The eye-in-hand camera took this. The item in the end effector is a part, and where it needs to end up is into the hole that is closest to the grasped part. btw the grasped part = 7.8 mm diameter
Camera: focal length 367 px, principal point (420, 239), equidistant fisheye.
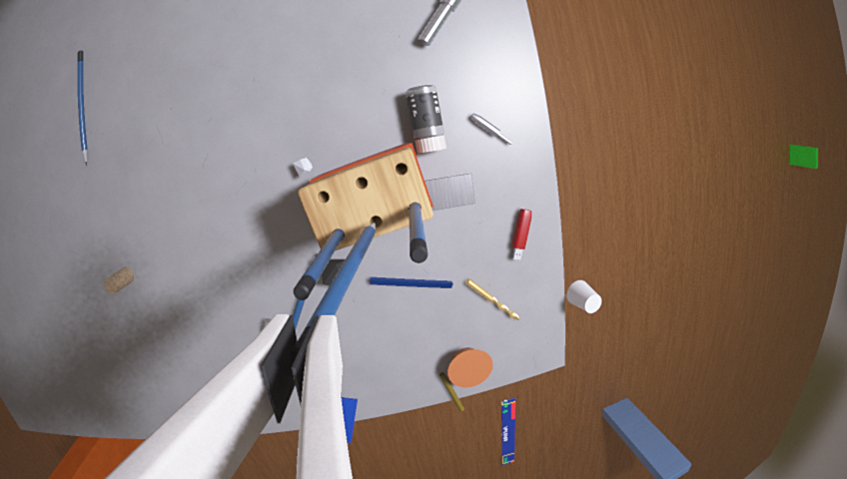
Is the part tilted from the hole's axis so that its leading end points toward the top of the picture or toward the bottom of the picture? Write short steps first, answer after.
Leading end at (374, 222)
50 mm back along its center line: (357, 253)
If it were straight, that would be at (366, 245)
The difference has a component of 7.7 px toward the bottom of the picture
At about 1.81 px/mm, that's 7.7 / 1.81 = 4.3 mm
Its rear end leans asin(4.3 / 50) = 5° that way, so its leading end points toward the top of the picture
=> Up

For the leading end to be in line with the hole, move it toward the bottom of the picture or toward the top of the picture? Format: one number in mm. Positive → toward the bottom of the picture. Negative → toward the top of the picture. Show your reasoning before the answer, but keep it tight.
Leading end at (374, 222), hole at (375, 221)
Gap along the axis ≈ 8.5 mm
Pushed straight in, it lands at (375, 219)
Its miss has a component of 2.2 px toward the top of the picture
Scale that way ≈ 1.43 px/mm
Offset = 2.2 / 1.43 = 1.5 mm
=> 1.5
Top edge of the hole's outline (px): (375, 215)
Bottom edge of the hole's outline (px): (375, 227)
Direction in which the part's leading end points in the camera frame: [0.07, -0.37, 0.93]
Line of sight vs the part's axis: 22°
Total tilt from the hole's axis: 8°
